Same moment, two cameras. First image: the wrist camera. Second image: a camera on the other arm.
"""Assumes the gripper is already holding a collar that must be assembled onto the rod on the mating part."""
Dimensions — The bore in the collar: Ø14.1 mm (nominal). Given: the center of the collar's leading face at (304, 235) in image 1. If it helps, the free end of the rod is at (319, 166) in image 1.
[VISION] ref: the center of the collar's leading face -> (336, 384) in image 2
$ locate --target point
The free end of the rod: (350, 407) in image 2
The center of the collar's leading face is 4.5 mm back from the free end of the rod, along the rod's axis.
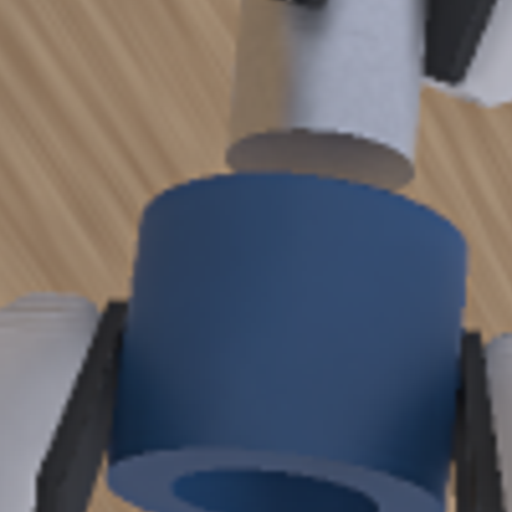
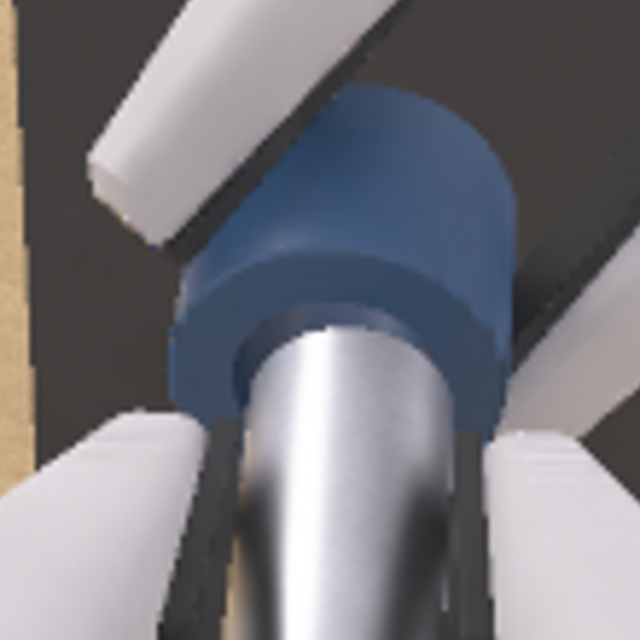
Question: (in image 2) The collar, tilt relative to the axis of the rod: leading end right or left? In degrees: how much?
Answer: Left, 2°

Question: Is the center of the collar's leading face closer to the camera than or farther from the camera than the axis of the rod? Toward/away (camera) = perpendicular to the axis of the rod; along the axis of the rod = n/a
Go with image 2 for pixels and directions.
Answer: Farther

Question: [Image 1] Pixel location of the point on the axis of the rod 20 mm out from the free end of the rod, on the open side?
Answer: (295, 443)

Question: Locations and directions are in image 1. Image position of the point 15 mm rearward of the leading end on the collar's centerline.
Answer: (281, 441)

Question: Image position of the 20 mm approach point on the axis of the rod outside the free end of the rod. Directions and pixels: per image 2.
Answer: (362, 224)

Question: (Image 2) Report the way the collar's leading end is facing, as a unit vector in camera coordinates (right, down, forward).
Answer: [-0.09, 0.64, -0.76]

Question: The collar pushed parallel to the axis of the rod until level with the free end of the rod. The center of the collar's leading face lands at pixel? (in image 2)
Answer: (333, 427)

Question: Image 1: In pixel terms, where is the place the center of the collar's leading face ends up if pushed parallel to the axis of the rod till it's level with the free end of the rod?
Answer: (309, 175)

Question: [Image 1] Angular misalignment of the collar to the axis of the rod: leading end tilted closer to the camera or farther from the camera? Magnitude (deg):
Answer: Farther, 1°
